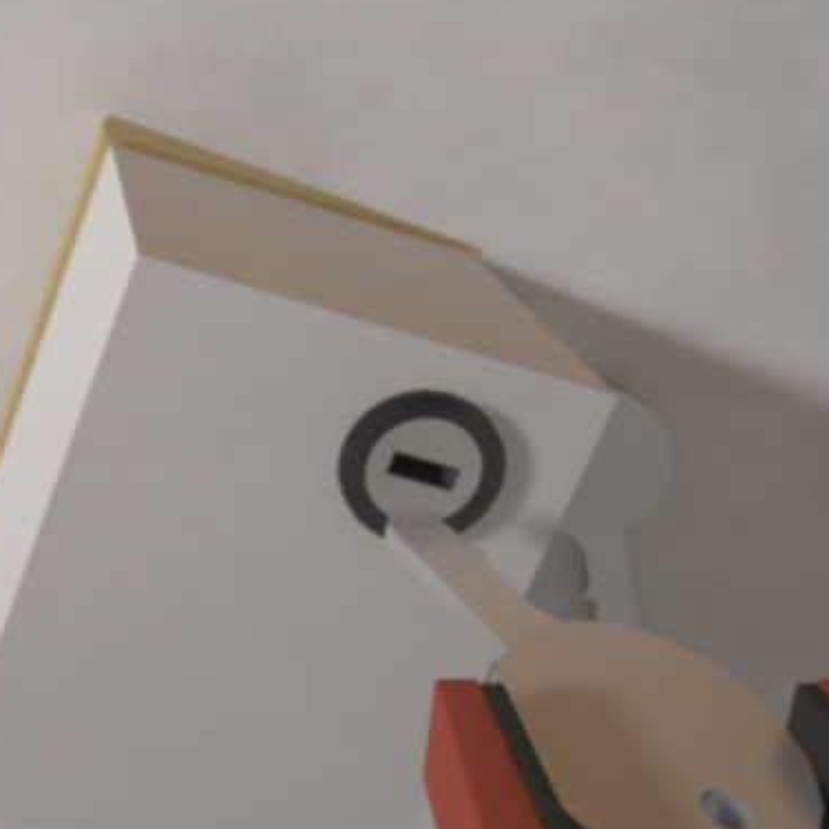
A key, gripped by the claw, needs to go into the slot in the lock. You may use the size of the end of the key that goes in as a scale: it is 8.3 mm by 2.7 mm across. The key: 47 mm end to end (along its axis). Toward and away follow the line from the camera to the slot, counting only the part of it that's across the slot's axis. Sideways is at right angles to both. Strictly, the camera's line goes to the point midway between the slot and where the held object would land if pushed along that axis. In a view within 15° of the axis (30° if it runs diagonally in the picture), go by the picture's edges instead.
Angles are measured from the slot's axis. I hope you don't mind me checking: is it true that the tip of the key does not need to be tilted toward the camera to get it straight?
Yes
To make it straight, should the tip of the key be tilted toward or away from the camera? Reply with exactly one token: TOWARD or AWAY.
AWAY
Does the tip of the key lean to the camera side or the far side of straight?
It leans to the camera side, by 15°.
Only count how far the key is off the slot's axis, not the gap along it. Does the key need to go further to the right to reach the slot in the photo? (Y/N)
Y
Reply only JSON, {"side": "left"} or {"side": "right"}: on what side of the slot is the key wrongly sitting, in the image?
{"side": "left"}
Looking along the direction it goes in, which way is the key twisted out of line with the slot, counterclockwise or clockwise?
It's twisted 18° counterclockwise out of line.
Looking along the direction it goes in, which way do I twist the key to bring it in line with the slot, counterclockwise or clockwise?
Twist it 18° clockwise.
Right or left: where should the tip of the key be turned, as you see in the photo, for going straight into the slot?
right
